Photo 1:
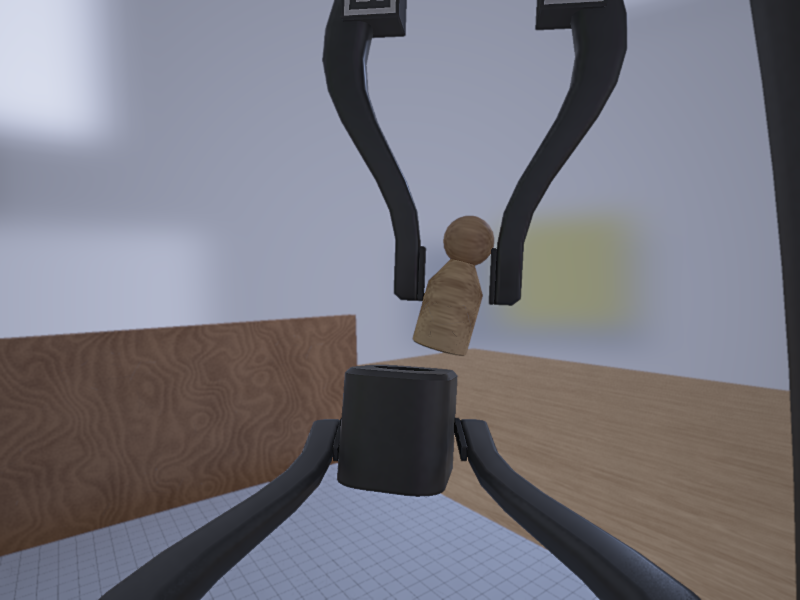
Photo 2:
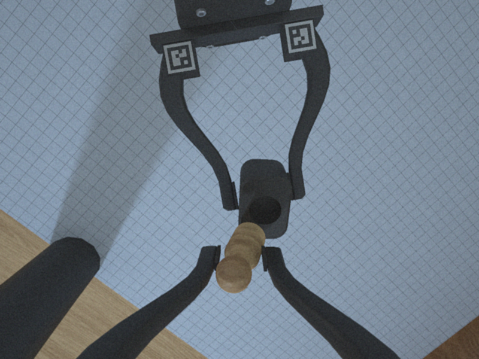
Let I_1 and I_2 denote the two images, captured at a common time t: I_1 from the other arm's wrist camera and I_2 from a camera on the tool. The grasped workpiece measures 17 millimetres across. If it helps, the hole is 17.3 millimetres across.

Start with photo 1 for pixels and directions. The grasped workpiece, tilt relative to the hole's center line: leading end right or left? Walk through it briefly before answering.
Leading end at (438, 347)
30 mm back along its center line: (465, 251)
If it were straight, that would be at (444, 250)
The difference has a component of 20.6 px right
At about 3.3 px/mm, that's 20.6 / 3.3 = 6.2 mm
Its rear end leans asin(6.2 / 30) = 12° that way, so its leading end points left
Answer: Left

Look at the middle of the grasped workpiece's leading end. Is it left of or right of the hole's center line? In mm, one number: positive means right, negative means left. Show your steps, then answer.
Leading end at (438, 347), hole at (404, 368)
Gap along the axis ≈ 6.4 mm
Pushed straight in, it lands at (437, 368)
Its miss has a component of 32.7 px right
Scale that way ≈ 3.45 px/mm
Offset = 32.7 / 3.45 = 9.5 mm
Answer: 9.5

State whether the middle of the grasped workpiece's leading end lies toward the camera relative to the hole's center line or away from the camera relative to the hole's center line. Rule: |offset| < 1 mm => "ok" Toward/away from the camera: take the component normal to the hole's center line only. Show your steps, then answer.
Photo 1: leading end at (438, 347), hole at (404, 368)
Photo 2: leading end at (249, 236), hole at (265, 210)
Let g be the gap along the axis, d the offset away from photo 1's camera, and s the offset to the right in photo 1
s ≈ 9.5 mm
In photo 1 it looks 6.9 mm out along the axis: 1.0 g + 0.05 d = 6.9
In photo 2 it looks 12.4 mm out along the axis: 0.49 g + 0.87 d - 0.05 s = 12.4
Solving: g = 6.3 mm, d = 11.2 mm
Answer: Away

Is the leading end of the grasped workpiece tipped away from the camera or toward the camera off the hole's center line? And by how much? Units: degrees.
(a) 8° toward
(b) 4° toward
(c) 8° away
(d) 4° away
c
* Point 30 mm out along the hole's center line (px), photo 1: (411, 262)
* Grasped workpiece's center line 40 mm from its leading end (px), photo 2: (229, 283)
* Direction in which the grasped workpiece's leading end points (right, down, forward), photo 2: [0.23, -0.27, 0.93]
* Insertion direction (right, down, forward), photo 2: [0.01, -0.39, 0.92]
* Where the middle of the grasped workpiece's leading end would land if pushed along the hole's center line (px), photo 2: (249, 230)

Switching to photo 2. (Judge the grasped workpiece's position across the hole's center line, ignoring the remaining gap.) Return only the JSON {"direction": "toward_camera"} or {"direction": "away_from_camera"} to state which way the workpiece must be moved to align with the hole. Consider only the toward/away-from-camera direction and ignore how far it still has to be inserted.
{"direction": "toward_camera"}

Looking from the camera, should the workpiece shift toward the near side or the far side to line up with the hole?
Near side
